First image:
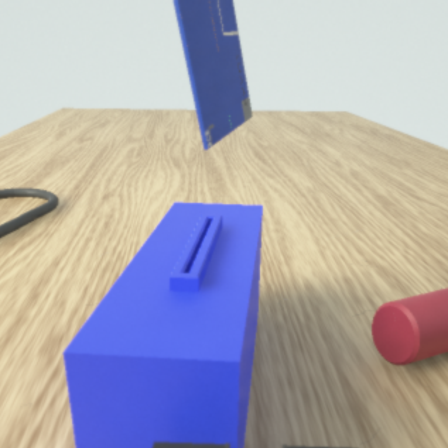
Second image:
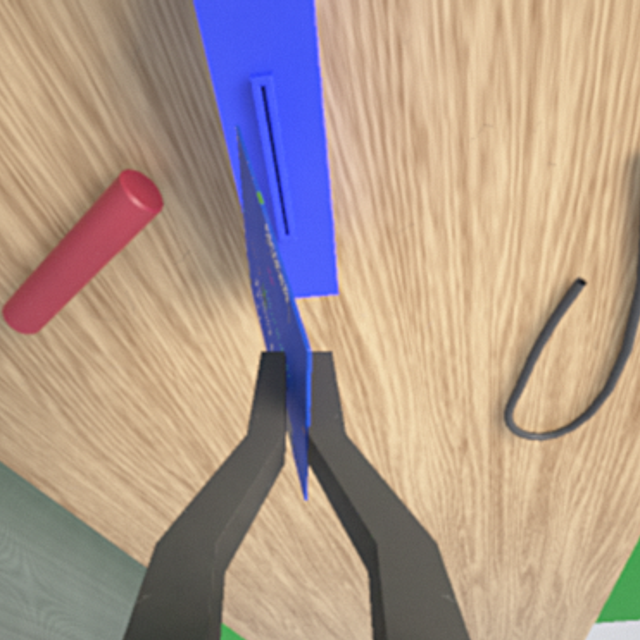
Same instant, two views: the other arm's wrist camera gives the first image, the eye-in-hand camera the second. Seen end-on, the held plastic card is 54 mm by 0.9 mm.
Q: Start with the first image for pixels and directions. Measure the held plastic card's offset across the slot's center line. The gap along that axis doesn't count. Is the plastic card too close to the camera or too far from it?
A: Too close
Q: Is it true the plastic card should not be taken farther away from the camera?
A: No
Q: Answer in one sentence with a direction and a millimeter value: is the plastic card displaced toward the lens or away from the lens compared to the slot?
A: It is displaced 4 mm toward the lens.
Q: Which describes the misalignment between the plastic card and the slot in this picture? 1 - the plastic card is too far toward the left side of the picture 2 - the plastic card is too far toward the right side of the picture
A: 2
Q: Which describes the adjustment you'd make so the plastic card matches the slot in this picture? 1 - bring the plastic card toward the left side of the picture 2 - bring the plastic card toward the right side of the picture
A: 1
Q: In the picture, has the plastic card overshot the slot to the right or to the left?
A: It has overshot to the right.
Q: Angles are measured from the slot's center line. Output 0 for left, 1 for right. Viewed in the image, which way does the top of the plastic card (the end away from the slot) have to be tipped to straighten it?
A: 1
